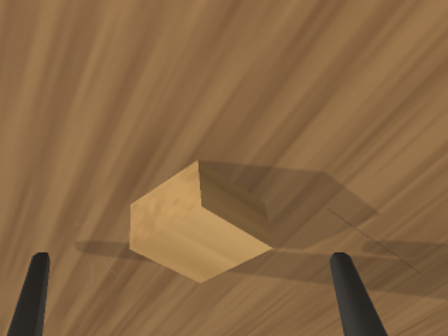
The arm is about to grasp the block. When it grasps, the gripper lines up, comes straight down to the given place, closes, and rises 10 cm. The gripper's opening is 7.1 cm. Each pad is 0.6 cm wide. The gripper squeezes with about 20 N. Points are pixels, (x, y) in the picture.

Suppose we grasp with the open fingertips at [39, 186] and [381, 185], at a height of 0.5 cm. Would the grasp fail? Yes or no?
Yes
